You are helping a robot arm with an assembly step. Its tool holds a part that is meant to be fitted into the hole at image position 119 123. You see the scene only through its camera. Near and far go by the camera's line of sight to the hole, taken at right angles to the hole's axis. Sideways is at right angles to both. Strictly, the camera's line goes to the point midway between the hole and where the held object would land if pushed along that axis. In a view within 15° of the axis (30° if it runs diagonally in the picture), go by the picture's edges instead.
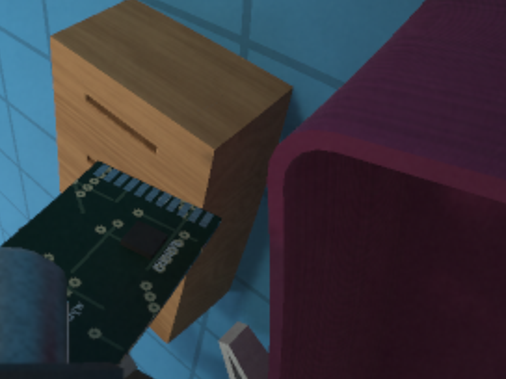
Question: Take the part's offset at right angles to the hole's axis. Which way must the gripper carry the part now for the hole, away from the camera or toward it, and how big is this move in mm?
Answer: Away from the camera, 32 mm.

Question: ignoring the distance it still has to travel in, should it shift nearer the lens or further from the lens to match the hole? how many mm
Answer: further from the lens, 32 mm

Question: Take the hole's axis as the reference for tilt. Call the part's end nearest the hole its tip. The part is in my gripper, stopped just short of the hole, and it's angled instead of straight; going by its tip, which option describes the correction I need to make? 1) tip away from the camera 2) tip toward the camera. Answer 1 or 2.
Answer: 2

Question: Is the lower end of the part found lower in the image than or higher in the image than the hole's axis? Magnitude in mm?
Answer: 16 mm lower

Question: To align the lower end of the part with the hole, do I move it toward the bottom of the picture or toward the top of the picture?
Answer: Up
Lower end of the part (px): (157, 191)
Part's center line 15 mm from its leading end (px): (112, 242)
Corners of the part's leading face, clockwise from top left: (98, 159), (222, 217), (219, 224), (97, 166)
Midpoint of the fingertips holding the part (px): (7, 314)
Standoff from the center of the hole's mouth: 20 mm
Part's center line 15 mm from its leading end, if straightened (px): (89, 238)
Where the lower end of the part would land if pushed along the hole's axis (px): (231, 136)
